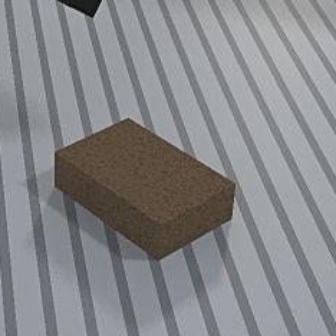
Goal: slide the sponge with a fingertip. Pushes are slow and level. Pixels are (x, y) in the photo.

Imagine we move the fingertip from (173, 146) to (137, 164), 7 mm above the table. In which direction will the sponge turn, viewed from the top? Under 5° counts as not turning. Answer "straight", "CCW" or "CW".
CCW
